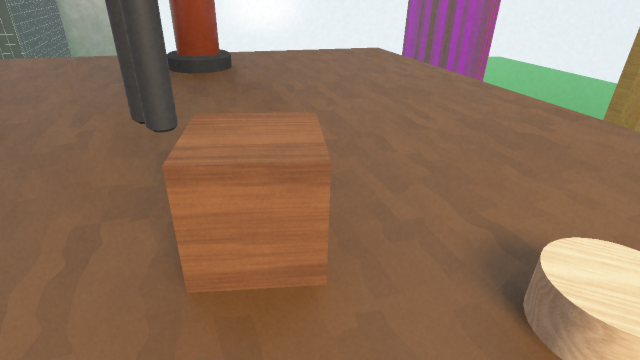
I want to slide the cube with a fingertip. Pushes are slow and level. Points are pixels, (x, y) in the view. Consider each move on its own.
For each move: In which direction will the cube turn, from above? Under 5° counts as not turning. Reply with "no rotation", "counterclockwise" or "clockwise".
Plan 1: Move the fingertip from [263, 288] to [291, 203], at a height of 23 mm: counterclockwise
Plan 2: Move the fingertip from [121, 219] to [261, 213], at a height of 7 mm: clockwise
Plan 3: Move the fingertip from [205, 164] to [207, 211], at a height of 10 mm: counterclockwise
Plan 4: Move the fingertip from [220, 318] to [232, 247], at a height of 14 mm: clockwise
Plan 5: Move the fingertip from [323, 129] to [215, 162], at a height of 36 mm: counterclockwise
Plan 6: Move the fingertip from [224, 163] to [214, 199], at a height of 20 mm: counterclockwise
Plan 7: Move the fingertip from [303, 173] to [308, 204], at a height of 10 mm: clockwise
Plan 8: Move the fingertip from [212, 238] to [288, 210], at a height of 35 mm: counterclockwise
